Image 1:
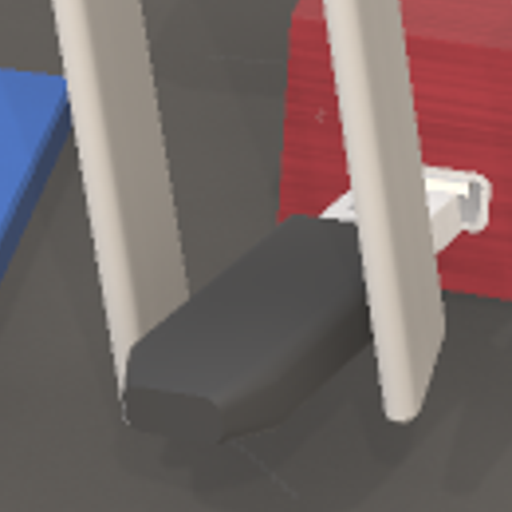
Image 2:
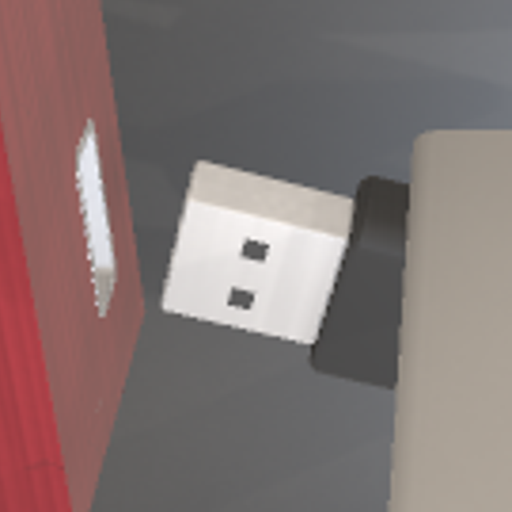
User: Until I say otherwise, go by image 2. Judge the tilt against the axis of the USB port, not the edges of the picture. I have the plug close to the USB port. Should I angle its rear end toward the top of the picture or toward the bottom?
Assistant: Top
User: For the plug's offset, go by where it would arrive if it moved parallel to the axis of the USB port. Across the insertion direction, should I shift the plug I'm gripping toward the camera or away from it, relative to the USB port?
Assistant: I should shift it away from the camera.
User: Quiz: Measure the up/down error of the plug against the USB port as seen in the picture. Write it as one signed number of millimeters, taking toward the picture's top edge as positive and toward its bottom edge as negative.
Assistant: -1.3 mm
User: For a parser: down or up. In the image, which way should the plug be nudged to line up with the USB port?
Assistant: up
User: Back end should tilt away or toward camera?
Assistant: toward
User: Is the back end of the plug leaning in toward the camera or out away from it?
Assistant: away
